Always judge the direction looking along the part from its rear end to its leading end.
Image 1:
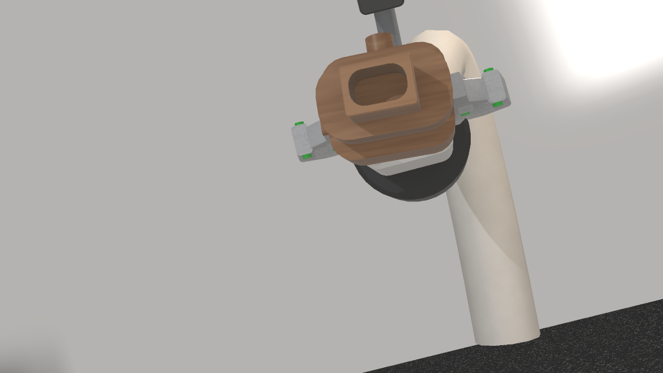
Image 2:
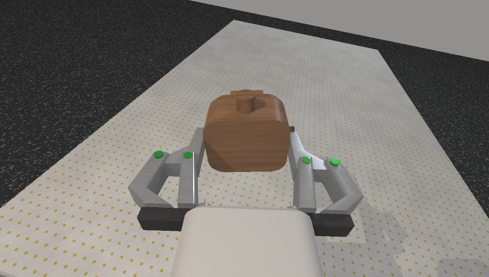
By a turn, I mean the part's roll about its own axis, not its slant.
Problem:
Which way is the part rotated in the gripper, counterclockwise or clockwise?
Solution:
Counterclockwise
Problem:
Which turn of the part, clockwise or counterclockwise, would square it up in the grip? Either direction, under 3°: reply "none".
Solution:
Clockwise
